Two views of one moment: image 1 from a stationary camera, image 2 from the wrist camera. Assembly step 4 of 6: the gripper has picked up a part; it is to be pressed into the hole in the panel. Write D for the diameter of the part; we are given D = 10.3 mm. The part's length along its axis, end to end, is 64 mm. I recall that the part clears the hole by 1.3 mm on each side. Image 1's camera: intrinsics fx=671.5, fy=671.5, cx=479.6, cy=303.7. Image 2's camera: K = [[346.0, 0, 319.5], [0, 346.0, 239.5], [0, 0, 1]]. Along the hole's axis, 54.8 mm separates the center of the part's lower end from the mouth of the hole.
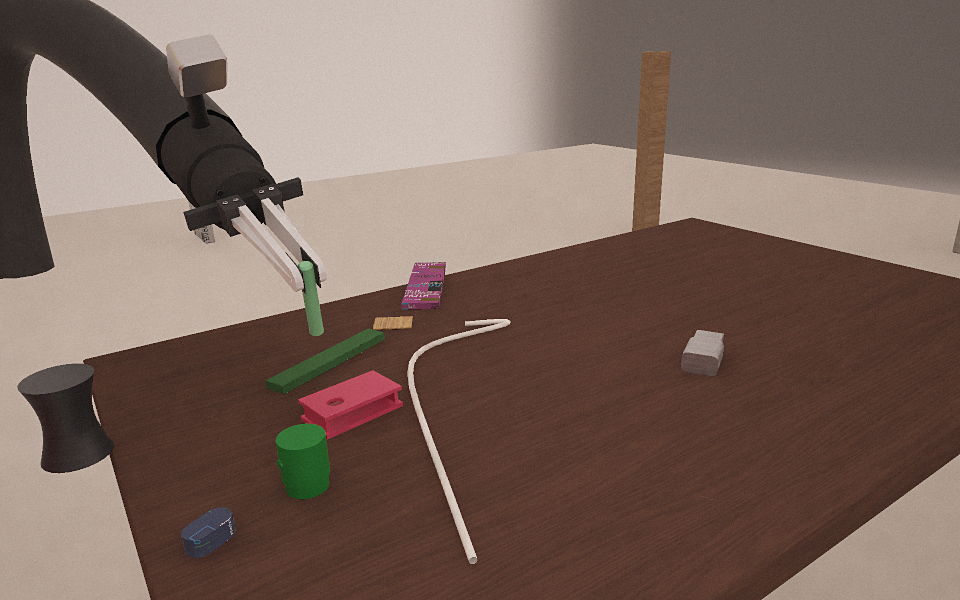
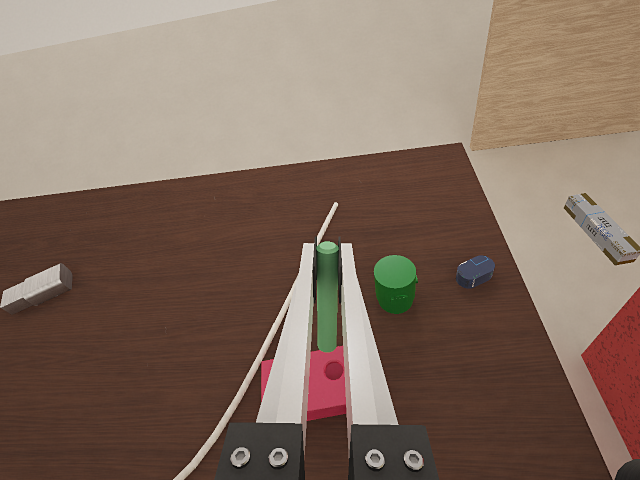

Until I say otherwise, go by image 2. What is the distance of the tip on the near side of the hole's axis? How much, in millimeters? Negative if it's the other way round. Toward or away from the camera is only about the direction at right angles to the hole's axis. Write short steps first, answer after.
Image 2: tip at (327, 347), hole at (333, 369)
Image 1: tip at (316, 332), hole at (335, 401)
Let g be the gap along the axis, d the offset away from image 2's camera, and s the offset to the right in image 2
s ≈ 0.8 mm
In image 2 it looks 12.2 mm out along the axis: 0.4 g + 0.92 d = 12.2
In image 1 it looks 52.0 mm out along the axis: 0.88 g - 0.37 d - 0.3 s = 52.0
Solving: g = 54.9 mm, d = -10.6 mm
Final answer: +10.6

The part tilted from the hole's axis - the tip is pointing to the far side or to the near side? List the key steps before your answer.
Tip at (327, 347)
50 mm back along its center line: (327, 271)
If it were straight, that would be at (309, 296)
The difference has a component of 21.9 px to the far side
At about 1.74 px/mm, that's 21.9 / 1.74 = 12.6 mm
Its top leans asin(12.6 / 50) = 15° that way, so its tip points to the near side
Final answer: near side

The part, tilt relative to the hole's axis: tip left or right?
left

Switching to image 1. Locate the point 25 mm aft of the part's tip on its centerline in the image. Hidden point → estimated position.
(312, 307)

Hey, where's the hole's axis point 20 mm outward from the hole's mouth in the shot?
(332, 377)

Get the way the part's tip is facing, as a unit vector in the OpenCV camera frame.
[-0.03, 0.75, 0.66]

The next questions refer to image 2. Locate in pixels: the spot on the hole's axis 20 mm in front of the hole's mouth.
(329, 357)

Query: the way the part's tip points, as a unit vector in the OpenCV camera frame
[0.01, 0.88, 0.48]

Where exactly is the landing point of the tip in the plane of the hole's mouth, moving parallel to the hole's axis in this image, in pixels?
(339, 384)

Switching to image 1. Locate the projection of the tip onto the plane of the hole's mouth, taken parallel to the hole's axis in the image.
(324, 397)

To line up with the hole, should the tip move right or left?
right

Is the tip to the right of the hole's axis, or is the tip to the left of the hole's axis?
left
